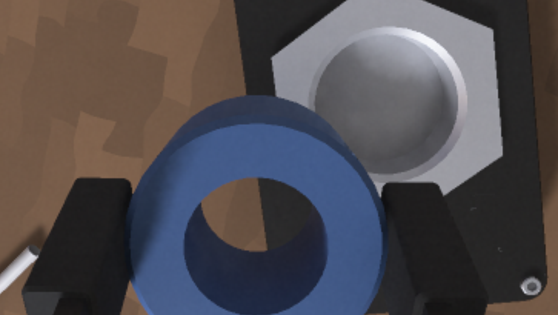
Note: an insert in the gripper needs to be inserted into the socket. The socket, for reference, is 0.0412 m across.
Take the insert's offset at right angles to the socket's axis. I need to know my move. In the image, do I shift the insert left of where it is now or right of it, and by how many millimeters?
Right of it, 33.0 mm
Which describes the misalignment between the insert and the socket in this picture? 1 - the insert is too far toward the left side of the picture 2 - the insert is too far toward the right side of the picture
1
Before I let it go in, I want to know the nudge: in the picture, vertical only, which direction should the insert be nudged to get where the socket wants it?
Up
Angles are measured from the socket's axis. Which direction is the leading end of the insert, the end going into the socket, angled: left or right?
left
